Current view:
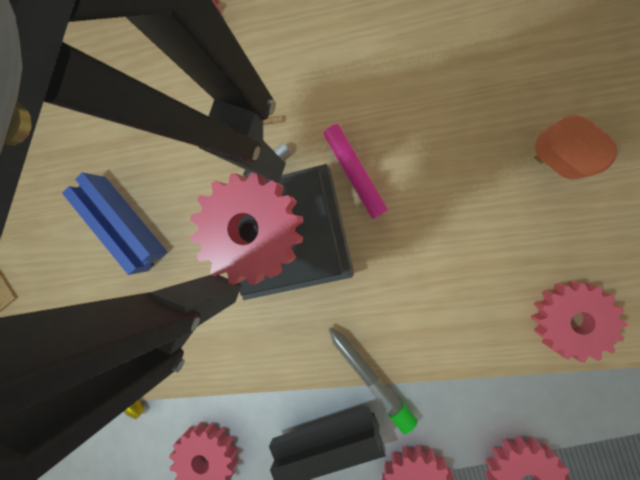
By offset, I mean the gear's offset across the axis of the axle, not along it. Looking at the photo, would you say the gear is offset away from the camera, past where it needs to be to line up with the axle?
No
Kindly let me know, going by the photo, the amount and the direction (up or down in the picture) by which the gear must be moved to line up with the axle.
Down, 1 mm
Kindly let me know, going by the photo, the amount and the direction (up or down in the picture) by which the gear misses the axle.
Up, 1 mm
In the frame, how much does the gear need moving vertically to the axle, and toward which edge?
1 mm, toward the bottom edge
